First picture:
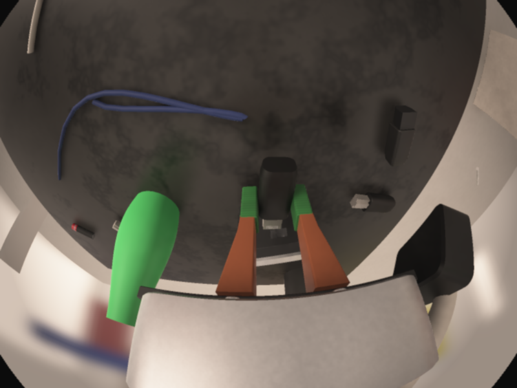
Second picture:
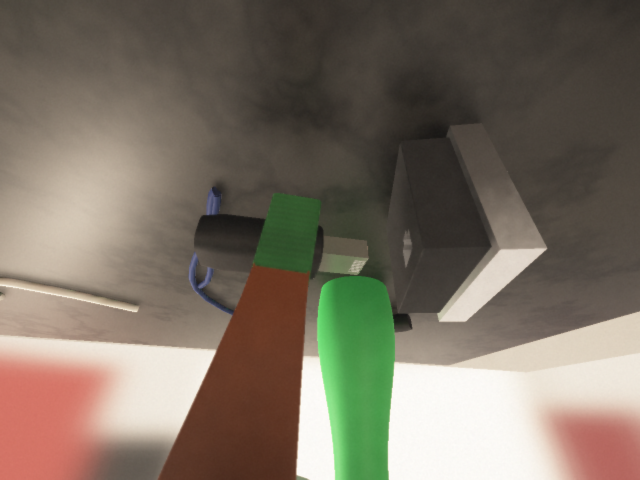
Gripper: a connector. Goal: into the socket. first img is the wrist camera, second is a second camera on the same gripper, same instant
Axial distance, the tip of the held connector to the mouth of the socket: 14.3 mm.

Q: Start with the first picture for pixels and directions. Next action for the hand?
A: Tilt the connector's tail end 16.1° left and 4.7° to the far side, pivoting on its tip. Shift the connector 2.7 mm right and 1.0 mm to the far side. Then guide it straight in.
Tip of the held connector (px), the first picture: (271, 225)
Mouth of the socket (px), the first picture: (278, 233)
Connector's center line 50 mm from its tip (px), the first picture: (279, 165)
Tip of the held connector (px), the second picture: (362, 258)
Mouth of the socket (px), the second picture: (407, 249)
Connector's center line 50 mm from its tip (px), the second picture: (206, 241)
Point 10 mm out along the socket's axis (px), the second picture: (375, 250)
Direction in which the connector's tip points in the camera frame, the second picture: [0.98, 0.11, 0.14]
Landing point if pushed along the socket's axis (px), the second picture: (406, 257)
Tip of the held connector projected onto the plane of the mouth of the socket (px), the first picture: (275, 235)
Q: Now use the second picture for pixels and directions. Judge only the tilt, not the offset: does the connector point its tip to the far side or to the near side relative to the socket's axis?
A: Far side
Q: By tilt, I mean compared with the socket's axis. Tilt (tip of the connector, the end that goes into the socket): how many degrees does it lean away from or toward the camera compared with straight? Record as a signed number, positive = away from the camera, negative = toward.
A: 14.9°
